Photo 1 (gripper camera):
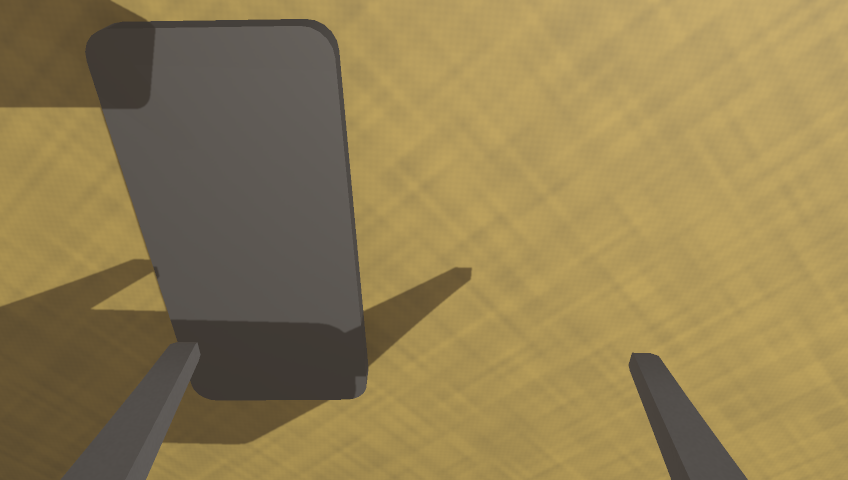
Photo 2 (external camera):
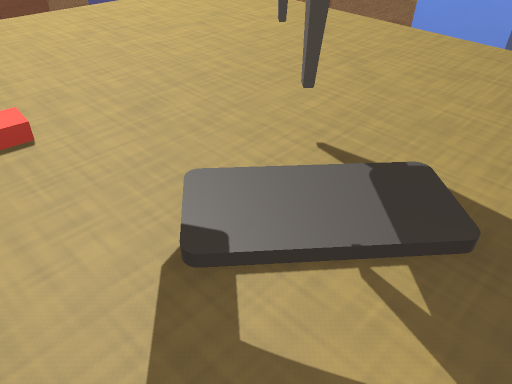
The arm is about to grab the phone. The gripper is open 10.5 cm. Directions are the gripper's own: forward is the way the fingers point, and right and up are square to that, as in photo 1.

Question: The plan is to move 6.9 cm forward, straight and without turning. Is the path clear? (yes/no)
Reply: no

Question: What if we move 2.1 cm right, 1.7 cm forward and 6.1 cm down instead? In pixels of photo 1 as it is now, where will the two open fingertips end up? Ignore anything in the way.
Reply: (314, 453) and (637, 460)

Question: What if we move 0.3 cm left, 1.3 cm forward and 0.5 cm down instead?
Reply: (207, 329) and (600, 339)

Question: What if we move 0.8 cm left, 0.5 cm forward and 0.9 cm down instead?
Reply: (180, 362) and (586, 371)

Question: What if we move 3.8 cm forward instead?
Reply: (242, 259) and (594, 268)

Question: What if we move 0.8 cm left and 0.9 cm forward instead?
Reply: (180, 323) and (590, 333)
